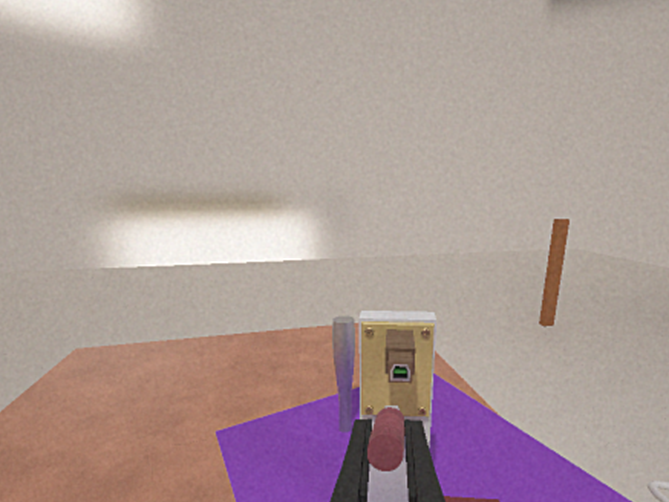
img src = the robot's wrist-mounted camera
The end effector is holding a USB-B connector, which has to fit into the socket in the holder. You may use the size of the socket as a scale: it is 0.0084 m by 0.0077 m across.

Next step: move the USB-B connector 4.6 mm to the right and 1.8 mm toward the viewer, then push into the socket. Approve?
No. Swing the USB-B connector's back end 2 degrees to the right and 17 degrees away from the viewer, pivoting on its leading end. Then make that move, and slide it straight in.
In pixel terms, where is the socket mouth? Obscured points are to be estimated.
(400,372)
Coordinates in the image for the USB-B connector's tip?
(391,413)
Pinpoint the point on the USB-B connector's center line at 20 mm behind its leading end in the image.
(389,428)
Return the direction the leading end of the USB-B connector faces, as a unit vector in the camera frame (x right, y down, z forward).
[0.07, 0.02, 1.00]
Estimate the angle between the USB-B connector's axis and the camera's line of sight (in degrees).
17
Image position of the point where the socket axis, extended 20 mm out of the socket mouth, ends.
(400,392)
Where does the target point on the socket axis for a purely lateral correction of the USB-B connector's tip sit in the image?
(401,409)
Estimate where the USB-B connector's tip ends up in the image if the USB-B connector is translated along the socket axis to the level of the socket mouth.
(391,375)
